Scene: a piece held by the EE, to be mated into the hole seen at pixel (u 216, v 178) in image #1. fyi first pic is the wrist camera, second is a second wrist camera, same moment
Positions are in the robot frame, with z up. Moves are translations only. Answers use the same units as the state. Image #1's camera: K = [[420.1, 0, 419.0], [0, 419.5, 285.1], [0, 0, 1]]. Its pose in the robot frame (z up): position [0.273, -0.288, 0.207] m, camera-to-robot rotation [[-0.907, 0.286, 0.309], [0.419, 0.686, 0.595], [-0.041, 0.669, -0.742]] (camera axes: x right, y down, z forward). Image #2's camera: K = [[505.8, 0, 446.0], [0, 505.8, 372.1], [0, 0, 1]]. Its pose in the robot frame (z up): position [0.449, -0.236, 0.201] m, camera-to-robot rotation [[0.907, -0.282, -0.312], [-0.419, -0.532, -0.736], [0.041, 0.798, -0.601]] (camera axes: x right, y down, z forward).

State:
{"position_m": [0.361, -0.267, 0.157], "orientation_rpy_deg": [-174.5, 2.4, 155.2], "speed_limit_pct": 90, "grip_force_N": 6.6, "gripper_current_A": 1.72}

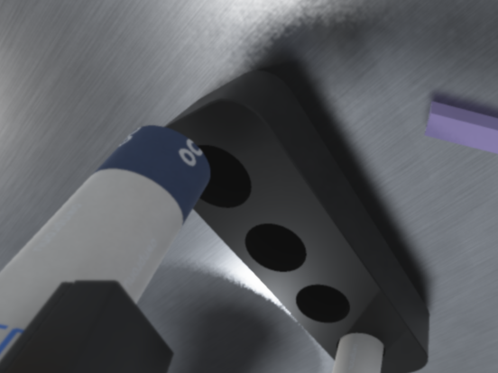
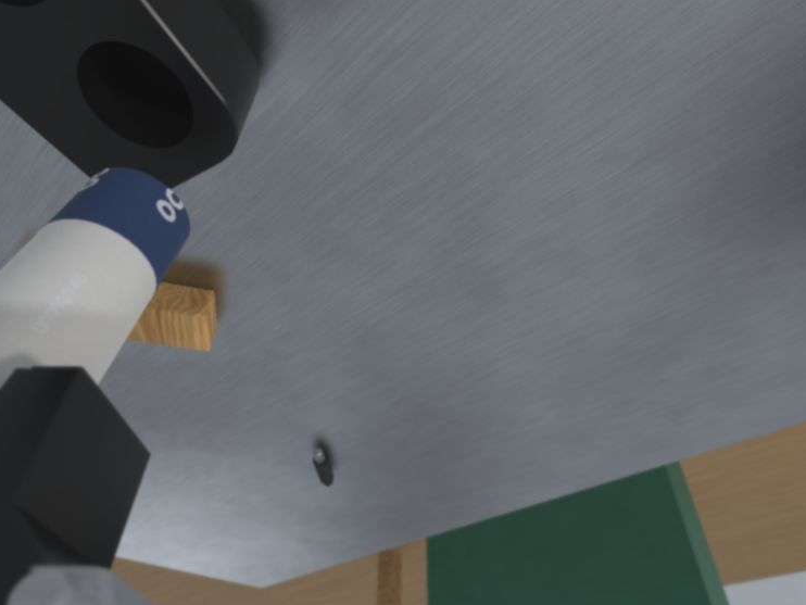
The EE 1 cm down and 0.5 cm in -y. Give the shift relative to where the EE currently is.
[0.000, -0.005, -0.010]
